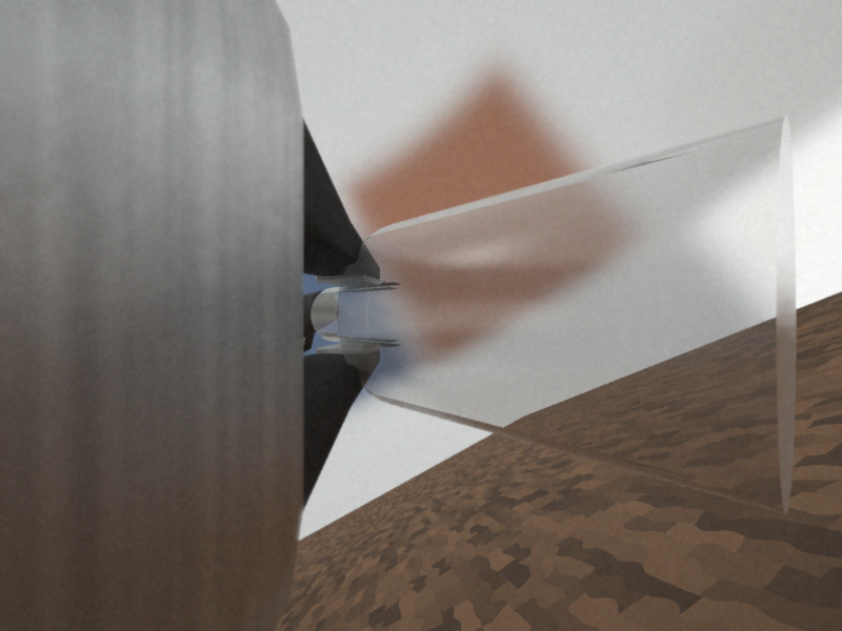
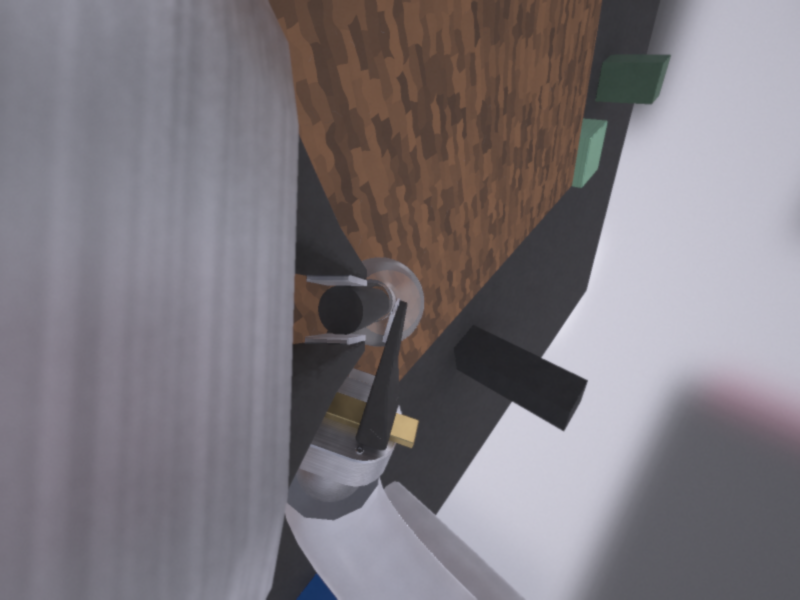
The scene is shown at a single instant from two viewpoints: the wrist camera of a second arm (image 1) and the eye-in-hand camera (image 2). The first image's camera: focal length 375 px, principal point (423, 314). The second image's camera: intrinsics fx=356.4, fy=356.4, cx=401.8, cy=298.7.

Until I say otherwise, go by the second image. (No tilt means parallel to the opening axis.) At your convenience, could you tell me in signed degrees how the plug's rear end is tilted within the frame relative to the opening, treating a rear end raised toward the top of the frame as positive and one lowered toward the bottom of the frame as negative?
-5°

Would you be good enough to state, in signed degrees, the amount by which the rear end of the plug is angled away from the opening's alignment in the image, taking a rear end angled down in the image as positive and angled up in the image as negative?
+5°

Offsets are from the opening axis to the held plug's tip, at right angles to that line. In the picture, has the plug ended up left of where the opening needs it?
No

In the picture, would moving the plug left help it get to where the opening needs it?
Yes

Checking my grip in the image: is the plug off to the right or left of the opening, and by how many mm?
Right, 2.8 mm

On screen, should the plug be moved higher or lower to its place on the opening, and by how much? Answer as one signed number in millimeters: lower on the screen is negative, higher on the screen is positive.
+1.1 mm

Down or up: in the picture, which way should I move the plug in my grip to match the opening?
up

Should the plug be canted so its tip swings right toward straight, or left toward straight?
Left

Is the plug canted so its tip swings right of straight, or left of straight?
Right
